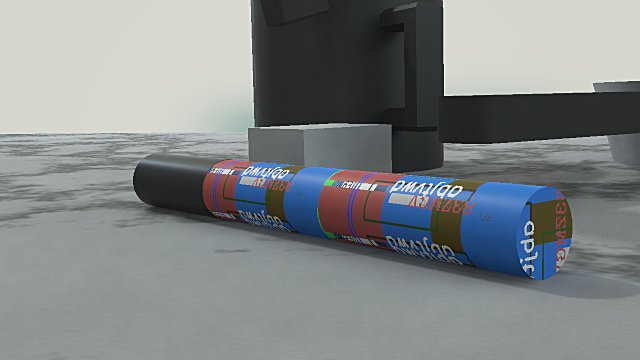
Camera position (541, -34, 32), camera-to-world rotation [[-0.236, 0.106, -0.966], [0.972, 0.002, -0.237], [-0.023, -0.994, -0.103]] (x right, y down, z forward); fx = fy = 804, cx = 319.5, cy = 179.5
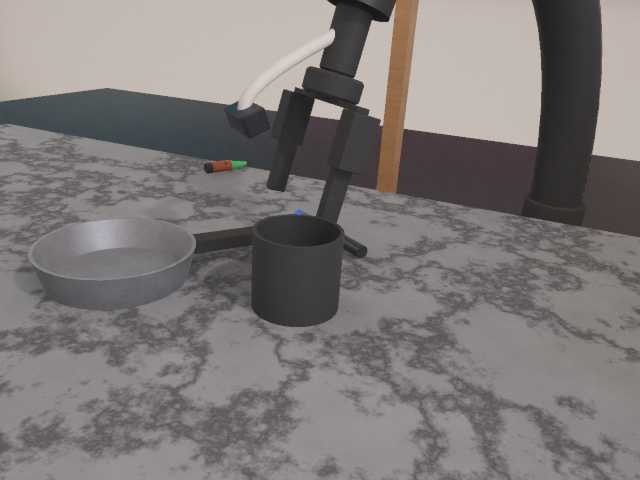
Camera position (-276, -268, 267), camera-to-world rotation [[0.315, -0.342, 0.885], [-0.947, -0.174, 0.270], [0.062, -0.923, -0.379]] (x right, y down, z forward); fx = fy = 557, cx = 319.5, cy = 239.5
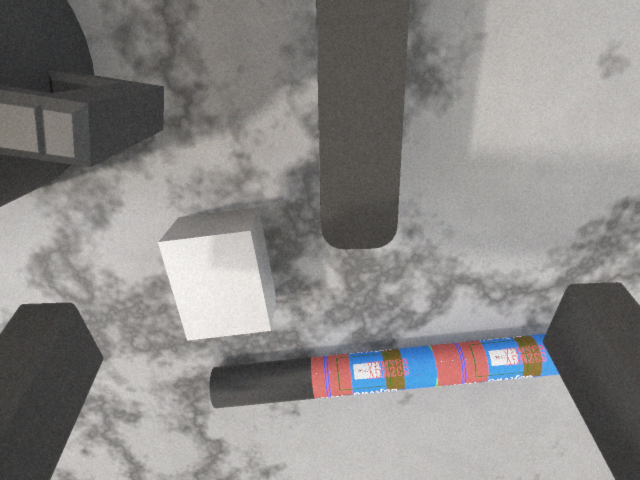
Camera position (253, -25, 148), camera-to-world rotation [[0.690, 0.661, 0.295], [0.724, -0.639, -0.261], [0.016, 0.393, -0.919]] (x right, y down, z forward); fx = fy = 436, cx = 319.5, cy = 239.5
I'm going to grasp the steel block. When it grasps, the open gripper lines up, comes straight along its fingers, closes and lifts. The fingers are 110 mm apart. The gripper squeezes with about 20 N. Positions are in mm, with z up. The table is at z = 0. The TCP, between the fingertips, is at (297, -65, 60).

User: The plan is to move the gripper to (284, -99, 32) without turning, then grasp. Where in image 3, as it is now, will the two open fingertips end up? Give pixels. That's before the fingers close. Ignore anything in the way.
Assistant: (33, 318) and (387, 305)

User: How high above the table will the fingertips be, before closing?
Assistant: 32 mm

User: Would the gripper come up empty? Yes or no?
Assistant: Yes
